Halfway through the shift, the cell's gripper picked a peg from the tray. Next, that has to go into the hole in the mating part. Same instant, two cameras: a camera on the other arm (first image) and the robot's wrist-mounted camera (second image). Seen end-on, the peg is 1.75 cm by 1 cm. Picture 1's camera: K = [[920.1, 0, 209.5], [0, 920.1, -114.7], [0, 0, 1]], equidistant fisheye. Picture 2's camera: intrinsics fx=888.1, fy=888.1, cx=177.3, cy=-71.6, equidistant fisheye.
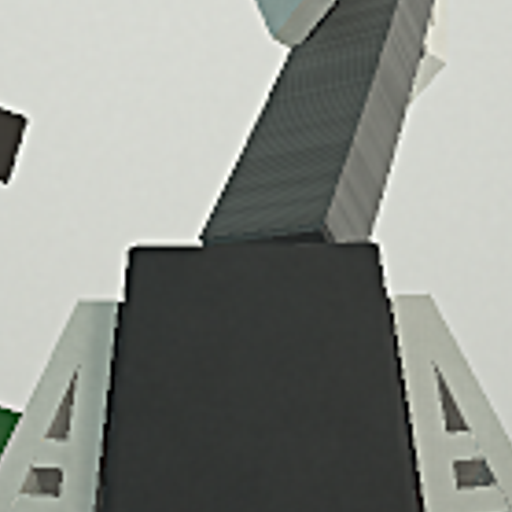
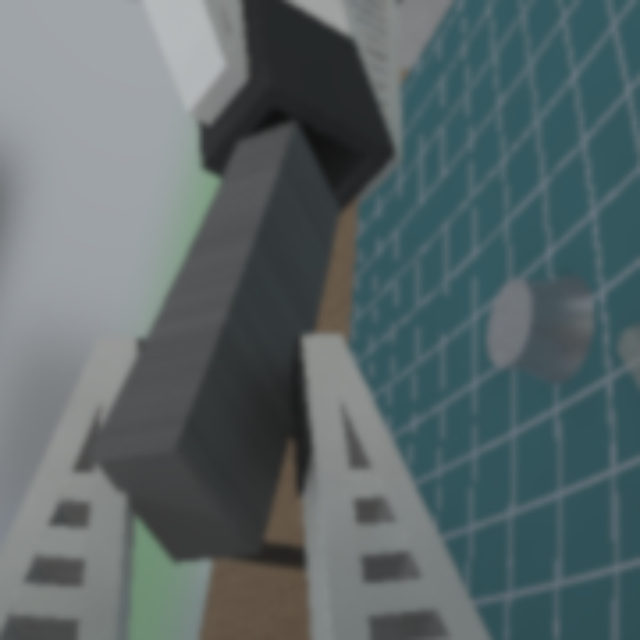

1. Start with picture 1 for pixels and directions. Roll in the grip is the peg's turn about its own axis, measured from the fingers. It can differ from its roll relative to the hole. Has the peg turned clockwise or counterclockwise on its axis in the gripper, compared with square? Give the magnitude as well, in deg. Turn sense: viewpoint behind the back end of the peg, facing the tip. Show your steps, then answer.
Across its tip, its midline runs from (219, 268) to (335, 255)
Square in the fingers, that would run from (239, 287) to (316, 234)
So it's rolled about 27° counterclockwise
=> 27 degrees counterclockwise

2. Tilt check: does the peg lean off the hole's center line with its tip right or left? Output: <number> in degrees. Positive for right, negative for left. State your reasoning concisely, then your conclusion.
Tip at (275, 262)
50 mm back along its center line: (362, 34)
If it were straight, that would be at (262, 22)
The difference has a component of 98.6 px right
At about 6.15 px/mm, that's 98.6 / 6.15 = 16.0 mm
Its back end leans asin(16.0 / 50) = 19° that way, so its tip points left
=> -19

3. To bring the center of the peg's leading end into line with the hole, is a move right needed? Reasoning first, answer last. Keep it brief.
Tip at (275, 262), hole at (253, 297)
Gap along the axis ≈ 5.3 mm
Pushed straight in, it lands at (277, 297)
Its miss has a component of 24.2 px right
Scale that way ≈ 8.62 px/mm
Offset = 24.2 / 8.62 = 2.8 mm
=> No

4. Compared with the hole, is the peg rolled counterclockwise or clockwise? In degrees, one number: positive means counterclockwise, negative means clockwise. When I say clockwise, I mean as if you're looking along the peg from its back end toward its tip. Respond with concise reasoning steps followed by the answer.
Across its tip, its midline runs from (219, 268) to (335, 255)
Matched to the hole, that would run from (212, 247) to (341, 277)
So it's rolled about 28° clockwise
=> -28

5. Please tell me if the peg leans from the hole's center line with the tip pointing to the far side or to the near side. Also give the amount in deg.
2 degrees to the near side
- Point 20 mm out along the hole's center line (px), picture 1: (250, 178)
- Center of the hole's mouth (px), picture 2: (300, 161)
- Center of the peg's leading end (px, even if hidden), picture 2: (291, 174)
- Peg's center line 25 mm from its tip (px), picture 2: (262, 261)
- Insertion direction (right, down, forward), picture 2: [-0.02, -0.39, 0.92]
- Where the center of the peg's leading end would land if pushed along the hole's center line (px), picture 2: (287, 154)

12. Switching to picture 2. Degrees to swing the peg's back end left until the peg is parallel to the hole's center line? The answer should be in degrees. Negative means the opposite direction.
-14

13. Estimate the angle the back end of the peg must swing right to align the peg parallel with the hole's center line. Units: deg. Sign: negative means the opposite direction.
+14

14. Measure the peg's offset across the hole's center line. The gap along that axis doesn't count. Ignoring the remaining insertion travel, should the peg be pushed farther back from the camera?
Yes.

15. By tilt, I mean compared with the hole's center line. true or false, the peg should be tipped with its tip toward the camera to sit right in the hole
true

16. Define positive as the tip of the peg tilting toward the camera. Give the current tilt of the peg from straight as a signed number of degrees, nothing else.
-13
